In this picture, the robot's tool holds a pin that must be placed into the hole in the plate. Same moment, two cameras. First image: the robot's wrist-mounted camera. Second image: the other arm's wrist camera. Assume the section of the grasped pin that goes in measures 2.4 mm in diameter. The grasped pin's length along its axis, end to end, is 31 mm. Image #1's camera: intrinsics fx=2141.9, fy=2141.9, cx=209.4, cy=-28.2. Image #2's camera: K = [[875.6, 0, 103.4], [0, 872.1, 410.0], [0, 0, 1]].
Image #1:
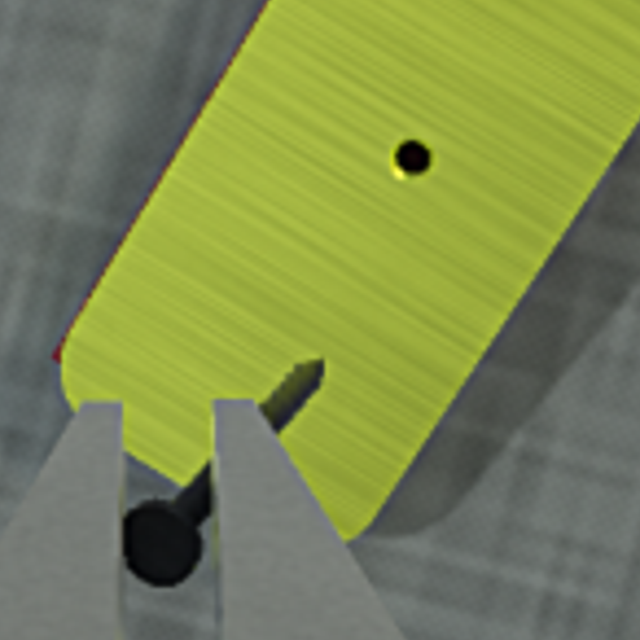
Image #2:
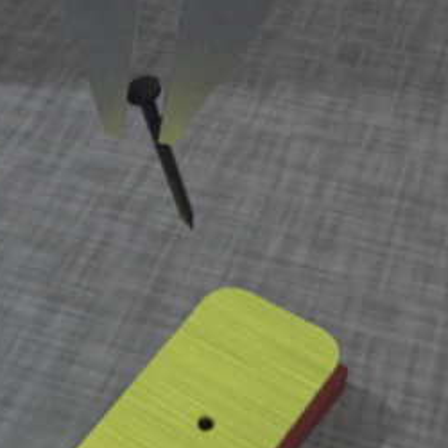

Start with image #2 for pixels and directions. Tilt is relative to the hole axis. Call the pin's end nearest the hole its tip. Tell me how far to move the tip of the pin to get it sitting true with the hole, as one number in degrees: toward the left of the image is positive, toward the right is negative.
12°
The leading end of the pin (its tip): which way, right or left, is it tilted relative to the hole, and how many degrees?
Right, 12°
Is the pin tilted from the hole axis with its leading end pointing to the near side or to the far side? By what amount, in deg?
Near side, 1°
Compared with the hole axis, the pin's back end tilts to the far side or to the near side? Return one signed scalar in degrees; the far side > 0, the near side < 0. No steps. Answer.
+1
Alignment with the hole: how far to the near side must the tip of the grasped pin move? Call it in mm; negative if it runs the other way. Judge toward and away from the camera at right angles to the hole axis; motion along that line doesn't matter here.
+3.3
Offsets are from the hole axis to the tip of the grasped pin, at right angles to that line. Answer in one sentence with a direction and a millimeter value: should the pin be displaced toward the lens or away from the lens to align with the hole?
It should be displaced 3.3 mm toward the lens.
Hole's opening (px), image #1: (412, 160)
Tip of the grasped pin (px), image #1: (322, 359)
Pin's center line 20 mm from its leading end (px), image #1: (222, 472)
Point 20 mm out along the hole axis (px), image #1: (397, 220)
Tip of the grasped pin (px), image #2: (192, 229)
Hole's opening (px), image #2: (205, 422)
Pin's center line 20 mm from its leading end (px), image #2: (161, 143)
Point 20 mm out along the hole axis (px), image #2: (204, 377)
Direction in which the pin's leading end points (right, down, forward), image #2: [0.31, 0.49, 0.81]
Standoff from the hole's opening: 62.8 mm
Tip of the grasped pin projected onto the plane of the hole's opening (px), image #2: (197, 410)
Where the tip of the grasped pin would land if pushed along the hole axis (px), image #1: (393, 129)
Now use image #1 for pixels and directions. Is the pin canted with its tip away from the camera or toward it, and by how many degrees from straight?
Tip toward the camera, 4°
